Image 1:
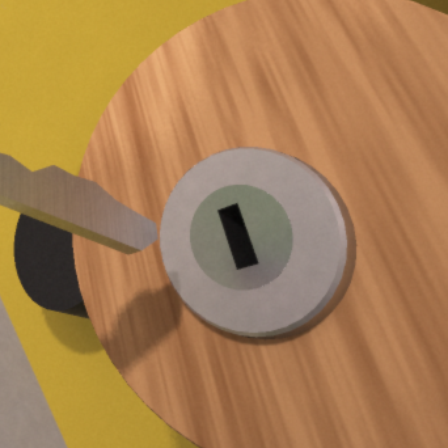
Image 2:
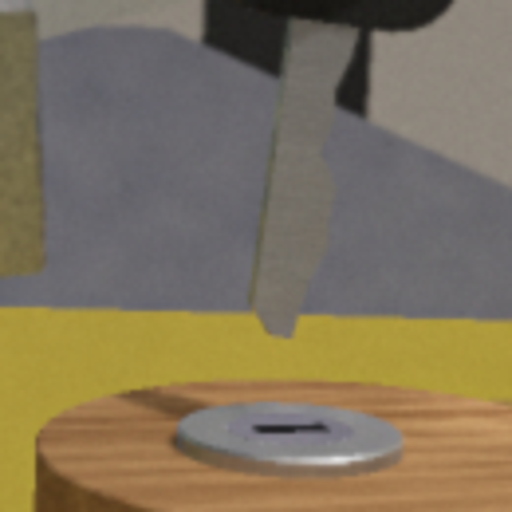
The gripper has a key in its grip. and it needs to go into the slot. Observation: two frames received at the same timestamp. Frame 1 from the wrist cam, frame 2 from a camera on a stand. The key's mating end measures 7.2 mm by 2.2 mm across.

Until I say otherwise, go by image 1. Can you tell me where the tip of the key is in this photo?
(150, 233)

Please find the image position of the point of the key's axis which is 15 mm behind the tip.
(55, 194)

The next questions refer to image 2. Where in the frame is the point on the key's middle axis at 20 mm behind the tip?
(308, 142)

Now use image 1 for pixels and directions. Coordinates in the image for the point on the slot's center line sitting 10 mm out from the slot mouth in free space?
(179, 217)

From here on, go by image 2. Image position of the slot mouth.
(290, 429)

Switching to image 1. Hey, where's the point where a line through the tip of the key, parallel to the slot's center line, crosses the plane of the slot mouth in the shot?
(197, 247)

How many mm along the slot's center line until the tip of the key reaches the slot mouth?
8.6 mm

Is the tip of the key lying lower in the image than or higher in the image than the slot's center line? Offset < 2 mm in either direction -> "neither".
Lower

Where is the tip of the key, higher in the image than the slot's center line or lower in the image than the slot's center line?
Lower

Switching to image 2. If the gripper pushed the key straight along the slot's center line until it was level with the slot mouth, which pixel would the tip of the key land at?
(275, 415)

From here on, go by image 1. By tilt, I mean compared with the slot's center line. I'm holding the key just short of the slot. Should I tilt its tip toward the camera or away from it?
Away from the camera.

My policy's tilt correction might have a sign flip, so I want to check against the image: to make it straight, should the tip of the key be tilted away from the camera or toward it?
The tip should be tilted away from the camera.

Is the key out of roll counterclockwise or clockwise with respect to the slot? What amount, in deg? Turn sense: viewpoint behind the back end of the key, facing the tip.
2° clockwise

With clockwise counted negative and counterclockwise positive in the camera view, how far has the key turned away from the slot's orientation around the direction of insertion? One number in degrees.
-2°

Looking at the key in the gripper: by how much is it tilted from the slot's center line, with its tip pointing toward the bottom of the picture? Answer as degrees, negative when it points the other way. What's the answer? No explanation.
5

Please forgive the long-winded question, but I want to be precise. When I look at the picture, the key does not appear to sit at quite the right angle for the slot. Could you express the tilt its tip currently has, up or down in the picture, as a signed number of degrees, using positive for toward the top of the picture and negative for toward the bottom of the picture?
-5°

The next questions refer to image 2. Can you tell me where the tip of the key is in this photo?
(279, 335)

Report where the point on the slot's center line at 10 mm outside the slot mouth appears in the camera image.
(295, 333)

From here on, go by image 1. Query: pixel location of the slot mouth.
(237, 235)

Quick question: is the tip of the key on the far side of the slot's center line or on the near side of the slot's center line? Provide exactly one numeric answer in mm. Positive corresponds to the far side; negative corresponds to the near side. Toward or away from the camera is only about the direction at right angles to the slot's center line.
4.8

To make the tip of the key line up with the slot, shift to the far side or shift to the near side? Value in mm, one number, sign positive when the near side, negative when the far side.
4.8
